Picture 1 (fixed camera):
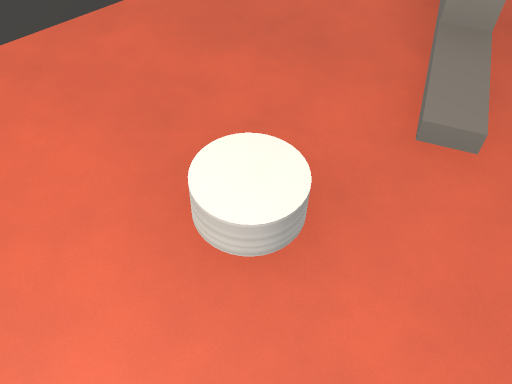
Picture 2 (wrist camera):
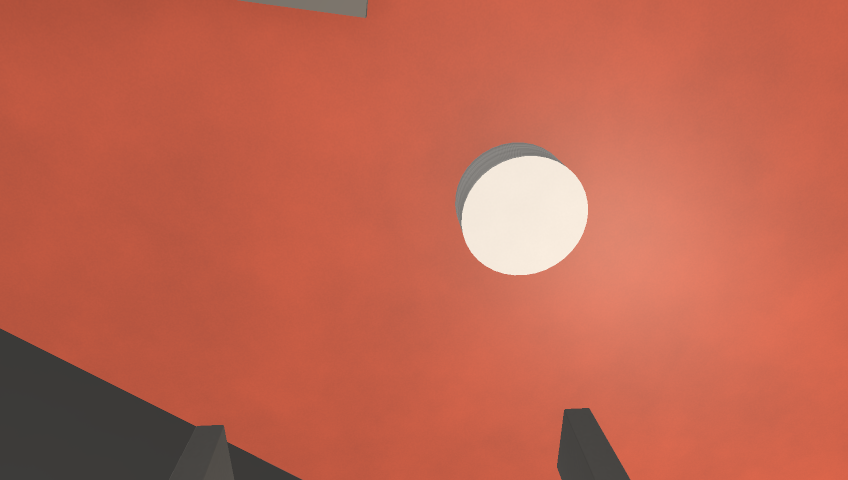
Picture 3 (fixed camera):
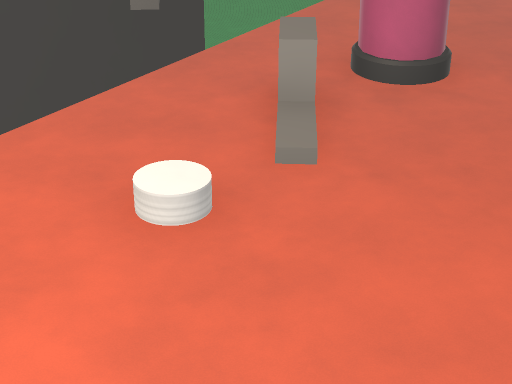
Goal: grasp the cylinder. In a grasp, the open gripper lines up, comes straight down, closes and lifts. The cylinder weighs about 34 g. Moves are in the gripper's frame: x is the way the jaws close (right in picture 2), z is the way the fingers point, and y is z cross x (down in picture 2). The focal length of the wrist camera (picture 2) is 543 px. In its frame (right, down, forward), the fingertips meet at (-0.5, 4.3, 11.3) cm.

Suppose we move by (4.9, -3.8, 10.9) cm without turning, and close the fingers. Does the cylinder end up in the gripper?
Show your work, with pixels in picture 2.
Open fingertips: (430, 143) and (614, 140)
Their height above the table: 1.2 cm
Way in: clear.
The fingers overlap it by 0.9 cm from their tips.
They meet a corner or a slope.
That's too steep for friction to hold.
Answer: No

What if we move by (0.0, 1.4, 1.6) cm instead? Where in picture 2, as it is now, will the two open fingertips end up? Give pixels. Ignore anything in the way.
(256, 446) and (536, 433)

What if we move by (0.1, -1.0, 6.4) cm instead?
(284, 269) and (507, 262)

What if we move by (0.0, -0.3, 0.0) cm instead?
(227, 444) and (561, 428)

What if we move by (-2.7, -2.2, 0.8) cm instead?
(87, 346) and (431, 333)

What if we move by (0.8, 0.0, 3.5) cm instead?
(295, 352) and (550, 342)

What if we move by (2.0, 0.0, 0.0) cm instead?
(326, 450) and (650, 434)

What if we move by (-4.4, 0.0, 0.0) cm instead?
(8, 466) and (354, 449)
